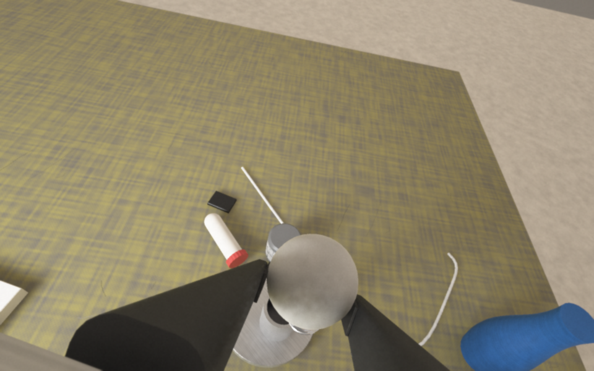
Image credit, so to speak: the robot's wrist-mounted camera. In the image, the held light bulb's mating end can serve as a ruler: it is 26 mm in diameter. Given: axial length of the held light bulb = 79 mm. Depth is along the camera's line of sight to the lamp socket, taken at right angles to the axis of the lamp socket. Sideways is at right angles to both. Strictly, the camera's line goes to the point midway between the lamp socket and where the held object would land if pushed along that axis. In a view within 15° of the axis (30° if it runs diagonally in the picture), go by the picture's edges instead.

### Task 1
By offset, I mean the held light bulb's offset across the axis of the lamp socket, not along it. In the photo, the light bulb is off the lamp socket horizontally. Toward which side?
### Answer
The right side

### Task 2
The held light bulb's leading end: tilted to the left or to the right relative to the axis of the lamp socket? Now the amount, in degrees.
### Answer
8° right

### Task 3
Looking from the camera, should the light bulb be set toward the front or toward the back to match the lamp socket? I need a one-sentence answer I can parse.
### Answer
It should be set toward the back.

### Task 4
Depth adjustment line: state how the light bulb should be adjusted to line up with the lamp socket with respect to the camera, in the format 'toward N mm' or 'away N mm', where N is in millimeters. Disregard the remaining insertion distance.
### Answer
away 9.2 mm
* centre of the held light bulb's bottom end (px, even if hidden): (305, 314)
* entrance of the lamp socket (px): (283, 306)
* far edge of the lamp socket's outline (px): (291, 292)
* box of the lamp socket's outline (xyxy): [266, 290, 300, 324]
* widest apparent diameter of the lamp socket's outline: 35 px
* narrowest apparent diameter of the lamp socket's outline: 33 px
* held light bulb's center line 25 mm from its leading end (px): (308, 300)
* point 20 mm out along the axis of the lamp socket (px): (287, 298)
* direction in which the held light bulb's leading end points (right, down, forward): [-0.04, 0.65, 0.76]
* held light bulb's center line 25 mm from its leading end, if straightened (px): (313, 303)
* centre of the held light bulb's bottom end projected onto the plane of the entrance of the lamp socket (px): (296, 329)
